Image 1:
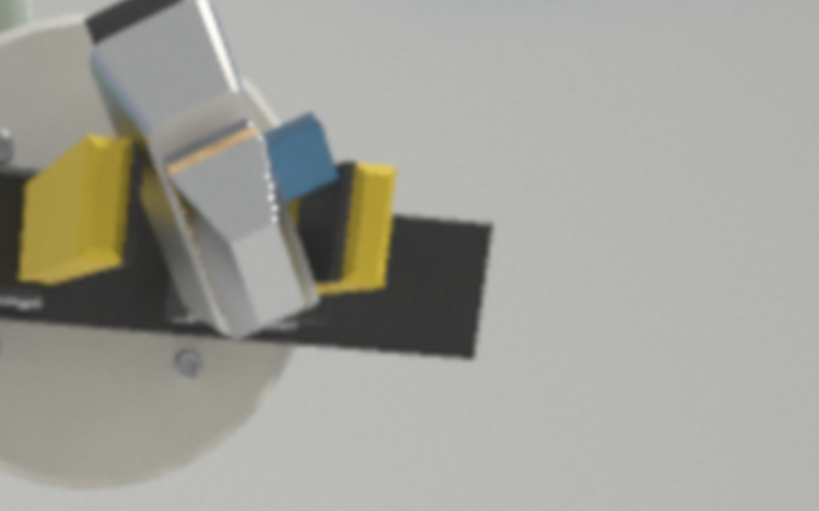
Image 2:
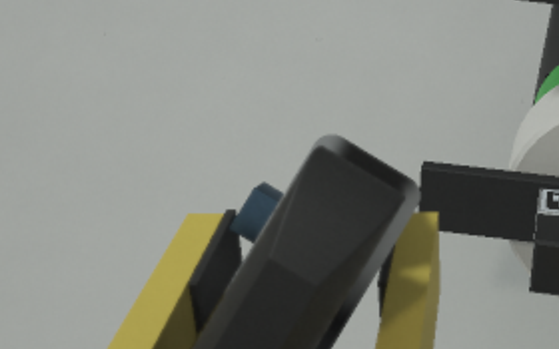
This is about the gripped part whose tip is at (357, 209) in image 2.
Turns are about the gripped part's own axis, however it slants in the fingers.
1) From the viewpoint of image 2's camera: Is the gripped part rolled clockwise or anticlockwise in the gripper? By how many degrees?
31 deg clockwise
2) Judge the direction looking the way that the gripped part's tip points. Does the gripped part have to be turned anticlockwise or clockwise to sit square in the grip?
Anticlockwise
